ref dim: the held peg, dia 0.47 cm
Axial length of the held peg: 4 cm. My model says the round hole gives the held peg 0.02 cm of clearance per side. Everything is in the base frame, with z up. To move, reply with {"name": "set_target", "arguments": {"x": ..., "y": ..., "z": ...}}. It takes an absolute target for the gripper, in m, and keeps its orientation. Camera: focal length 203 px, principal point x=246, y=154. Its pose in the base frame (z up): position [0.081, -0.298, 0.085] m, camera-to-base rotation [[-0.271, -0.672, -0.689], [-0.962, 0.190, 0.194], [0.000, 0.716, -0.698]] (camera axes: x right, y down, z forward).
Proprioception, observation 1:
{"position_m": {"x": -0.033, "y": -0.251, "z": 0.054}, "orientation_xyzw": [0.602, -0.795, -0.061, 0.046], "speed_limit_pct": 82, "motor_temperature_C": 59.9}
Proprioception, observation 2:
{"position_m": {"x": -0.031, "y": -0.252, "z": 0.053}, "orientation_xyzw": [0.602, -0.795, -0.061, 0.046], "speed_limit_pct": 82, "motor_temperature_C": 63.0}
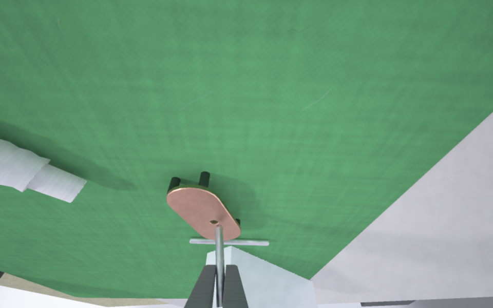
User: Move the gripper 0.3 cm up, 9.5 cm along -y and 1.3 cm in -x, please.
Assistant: {"name": "set_target", "arguments": {"x": -0.044, "y": -0.347, "z": 0.056}}
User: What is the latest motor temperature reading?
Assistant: 63.0 C
